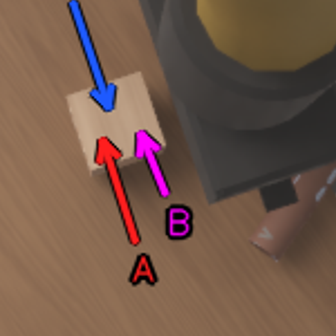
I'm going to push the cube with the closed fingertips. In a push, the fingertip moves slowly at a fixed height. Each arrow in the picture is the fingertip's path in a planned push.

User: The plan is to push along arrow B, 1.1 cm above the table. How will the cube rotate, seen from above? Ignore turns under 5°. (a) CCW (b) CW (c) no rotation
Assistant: a
